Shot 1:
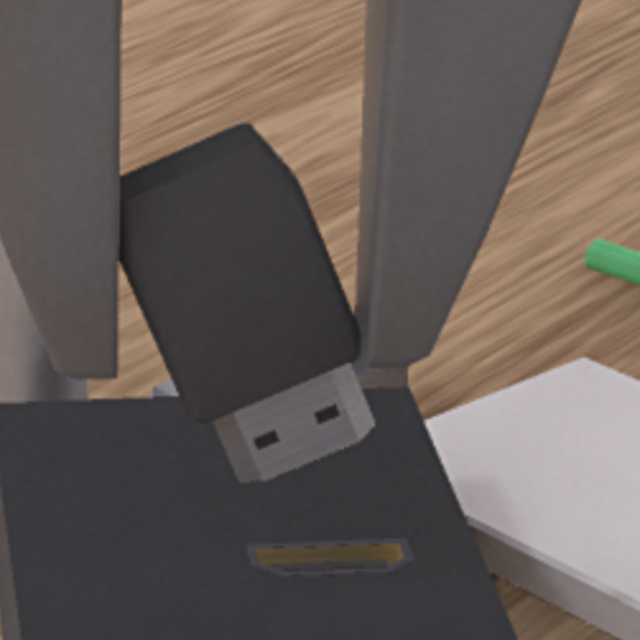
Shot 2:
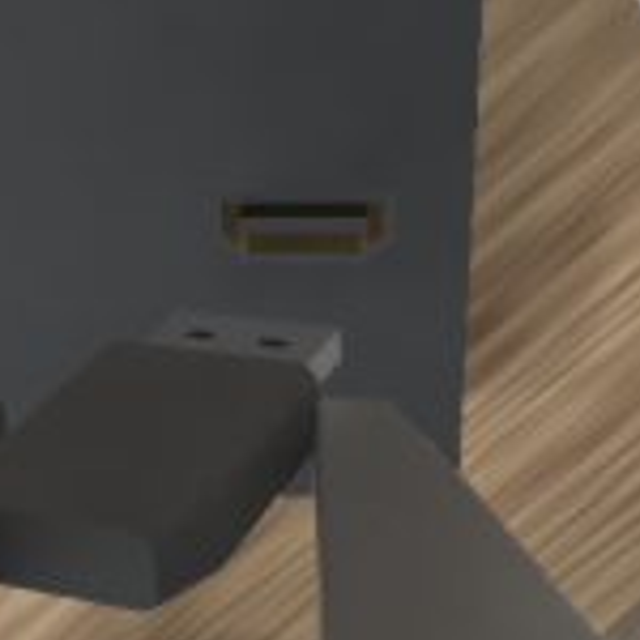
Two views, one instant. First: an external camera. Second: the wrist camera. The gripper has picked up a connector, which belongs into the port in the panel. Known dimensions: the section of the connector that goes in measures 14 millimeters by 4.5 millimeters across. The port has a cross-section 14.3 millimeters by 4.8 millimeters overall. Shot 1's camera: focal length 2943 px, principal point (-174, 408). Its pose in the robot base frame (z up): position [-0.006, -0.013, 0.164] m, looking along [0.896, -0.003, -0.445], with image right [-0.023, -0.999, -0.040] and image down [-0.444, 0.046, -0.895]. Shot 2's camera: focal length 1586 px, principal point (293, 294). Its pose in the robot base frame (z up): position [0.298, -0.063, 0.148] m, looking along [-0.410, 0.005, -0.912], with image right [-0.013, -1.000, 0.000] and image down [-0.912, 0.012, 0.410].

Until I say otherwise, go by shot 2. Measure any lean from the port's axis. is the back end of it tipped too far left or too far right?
left
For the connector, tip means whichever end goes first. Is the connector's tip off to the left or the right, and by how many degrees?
The right, 22°
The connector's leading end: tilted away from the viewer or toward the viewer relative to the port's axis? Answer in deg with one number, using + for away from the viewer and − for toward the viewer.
-1
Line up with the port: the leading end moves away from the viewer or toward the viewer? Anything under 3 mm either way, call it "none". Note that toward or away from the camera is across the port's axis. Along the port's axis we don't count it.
toward
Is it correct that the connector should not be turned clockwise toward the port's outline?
No
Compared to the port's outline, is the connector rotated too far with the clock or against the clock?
against
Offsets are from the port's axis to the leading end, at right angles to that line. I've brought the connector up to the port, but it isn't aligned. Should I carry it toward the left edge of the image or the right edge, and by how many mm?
The right edge, 3 mm
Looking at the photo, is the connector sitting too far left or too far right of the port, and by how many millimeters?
Too far left, 3 mm
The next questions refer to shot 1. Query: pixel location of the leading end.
(307, 453)
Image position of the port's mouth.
(331, 557)
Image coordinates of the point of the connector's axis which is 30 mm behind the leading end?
(194, 189)
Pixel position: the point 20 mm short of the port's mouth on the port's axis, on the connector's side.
(338, 376)
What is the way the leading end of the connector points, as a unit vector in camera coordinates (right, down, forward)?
[0.41, 0.81, 0.41]
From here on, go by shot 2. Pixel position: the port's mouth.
(303, 228)
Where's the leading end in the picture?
(260, 342)
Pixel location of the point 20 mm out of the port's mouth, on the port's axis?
(304, 326)
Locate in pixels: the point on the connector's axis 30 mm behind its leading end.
(78, 533)
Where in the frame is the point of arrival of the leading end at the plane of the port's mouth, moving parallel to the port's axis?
(263, 273)
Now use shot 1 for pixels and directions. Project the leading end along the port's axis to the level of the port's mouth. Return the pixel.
(302, 580)
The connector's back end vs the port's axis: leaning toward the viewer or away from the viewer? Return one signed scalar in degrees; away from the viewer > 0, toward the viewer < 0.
-4
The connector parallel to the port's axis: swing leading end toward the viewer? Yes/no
yes
